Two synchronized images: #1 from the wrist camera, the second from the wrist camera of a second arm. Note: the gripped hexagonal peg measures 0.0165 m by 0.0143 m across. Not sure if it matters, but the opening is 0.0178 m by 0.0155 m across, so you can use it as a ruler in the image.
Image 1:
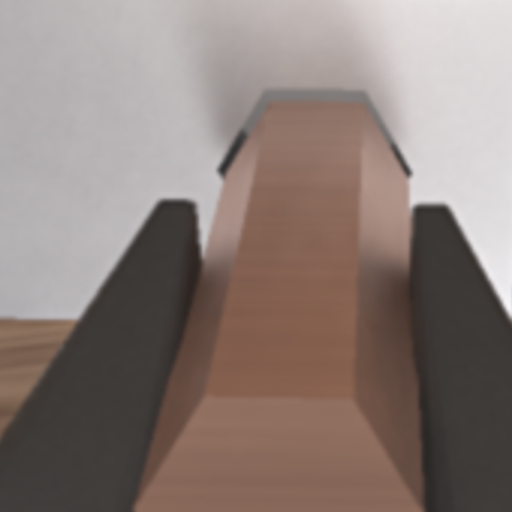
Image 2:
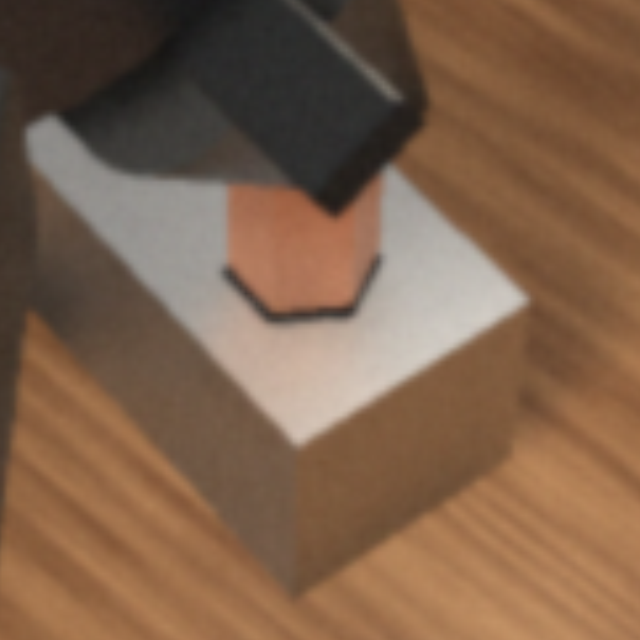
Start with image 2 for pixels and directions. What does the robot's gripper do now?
It's lined up and straight, so push it straight in.
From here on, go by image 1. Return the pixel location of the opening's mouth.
[314, 171]
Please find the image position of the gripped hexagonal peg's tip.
[316, 178]
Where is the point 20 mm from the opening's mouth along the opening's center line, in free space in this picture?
[305, 246]
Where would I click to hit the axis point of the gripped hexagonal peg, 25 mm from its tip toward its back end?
[305, 278]
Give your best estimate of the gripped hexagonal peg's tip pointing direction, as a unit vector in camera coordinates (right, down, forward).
[0.01, -0.33, 0.94]
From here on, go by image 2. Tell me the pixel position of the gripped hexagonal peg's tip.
[303, 256]
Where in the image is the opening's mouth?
[302, 266]
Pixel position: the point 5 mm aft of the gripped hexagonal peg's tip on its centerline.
[304, 227]
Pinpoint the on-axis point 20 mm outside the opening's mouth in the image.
[304, 145]
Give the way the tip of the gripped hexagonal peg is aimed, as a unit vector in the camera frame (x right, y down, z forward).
[-0.05, 0.67, 0.74]
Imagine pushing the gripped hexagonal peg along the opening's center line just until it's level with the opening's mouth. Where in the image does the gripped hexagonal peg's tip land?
[303, 267]
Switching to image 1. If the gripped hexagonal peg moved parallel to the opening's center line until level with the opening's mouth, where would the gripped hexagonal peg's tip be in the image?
[317, 171]
